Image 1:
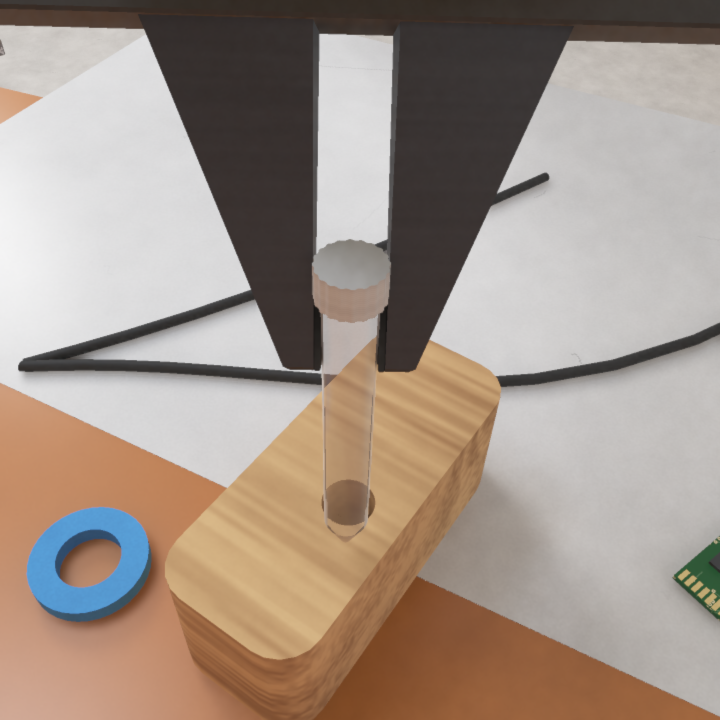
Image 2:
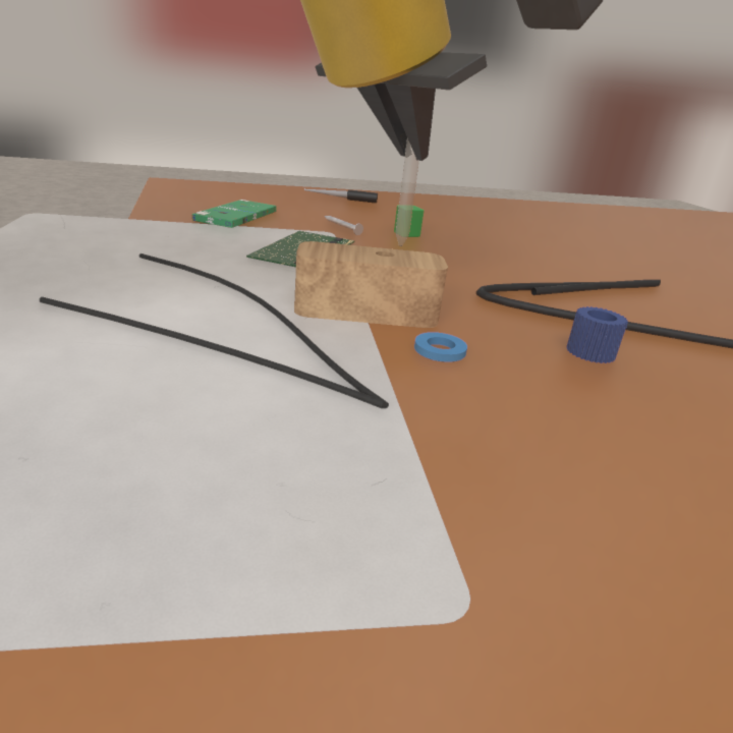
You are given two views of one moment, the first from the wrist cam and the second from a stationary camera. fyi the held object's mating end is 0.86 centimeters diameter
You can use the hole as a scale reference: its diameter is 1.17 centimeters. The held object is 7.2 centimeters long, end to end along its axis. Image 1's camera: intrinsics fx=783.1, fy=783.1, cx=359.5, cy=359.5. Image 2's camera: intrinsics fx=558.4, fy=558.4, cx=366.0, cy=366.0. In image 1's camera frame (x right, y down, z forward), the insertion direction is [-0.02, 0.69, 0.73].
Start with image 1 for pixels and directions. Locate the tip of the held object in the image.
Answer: (345, 537)

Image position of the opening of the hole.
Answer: (348, 502)

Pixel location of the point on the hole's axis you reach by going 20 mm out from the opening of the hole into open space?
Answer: (349, 446)

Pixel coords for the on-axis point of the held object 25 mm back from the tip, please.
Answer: (347, 464)

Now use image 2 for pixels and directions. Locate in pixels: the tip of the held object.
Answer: (400, 245)

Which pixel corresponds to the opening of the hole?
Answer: (384, 254)

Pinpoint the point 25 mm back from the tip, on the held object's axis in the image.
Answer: (406, 205)

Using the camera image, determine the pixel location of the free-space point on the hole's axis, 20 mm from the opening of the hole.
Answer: (388, 221)

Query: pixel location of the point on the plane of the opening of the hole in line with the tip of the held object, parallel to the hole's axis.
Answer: (399, 252)

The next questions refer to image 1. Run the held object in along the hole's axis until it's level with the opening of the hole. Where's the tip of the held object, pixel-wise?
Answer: (345, 549)

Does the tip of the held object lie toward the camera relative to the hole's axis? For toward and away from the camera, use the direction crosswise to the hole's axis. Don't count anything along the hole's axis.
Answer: Yes

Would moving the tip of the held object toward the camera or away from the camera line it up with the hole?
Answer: Away
